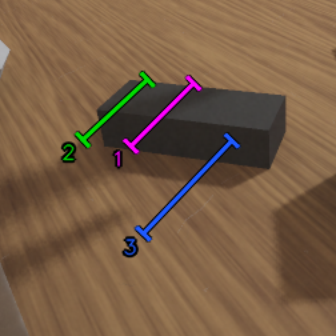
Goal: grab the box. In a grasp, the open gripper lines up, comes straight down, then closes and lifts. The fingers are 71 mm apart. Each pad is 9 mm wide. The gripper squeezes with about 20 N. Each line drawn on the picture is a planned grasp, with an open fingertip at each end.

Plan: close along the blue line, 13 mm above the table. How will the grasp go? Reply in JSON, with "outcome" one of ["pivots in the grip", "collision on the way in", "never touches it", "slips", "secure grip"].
{"outcome": "collision on the way in"}
